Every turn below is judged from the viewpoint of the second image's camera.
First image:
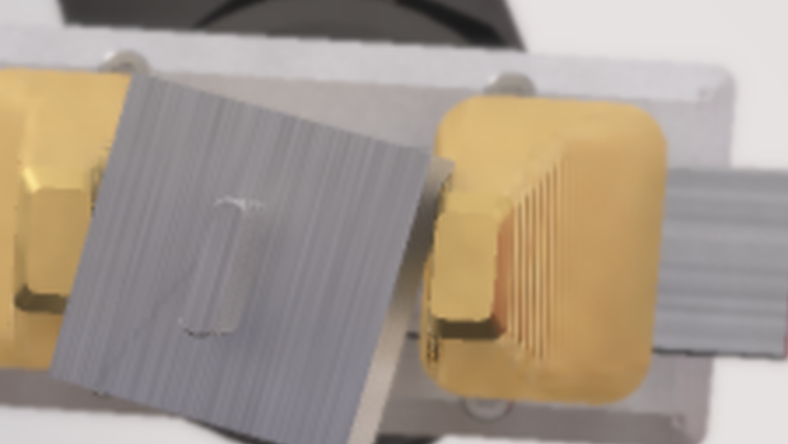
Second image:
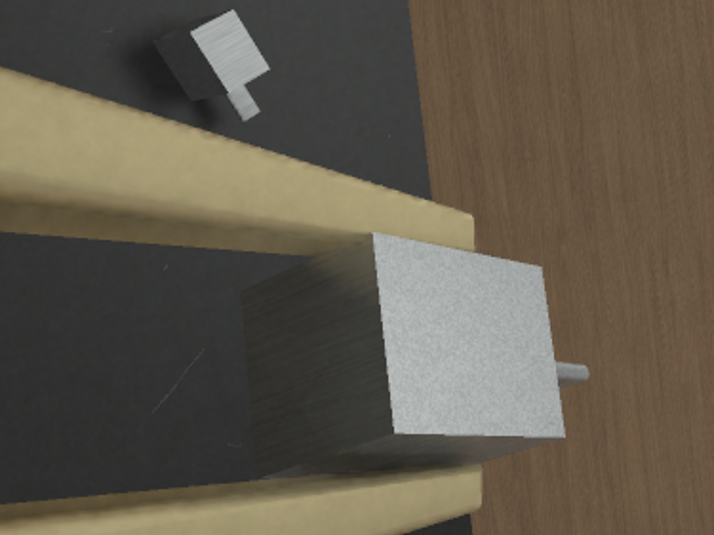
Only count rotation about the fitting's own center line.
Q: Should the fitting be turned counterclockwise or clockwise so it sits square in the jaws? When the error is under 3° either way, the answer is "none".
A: Clockwise
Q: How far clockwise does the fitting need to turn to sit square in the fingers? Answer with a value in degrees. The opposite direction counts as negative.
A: 12
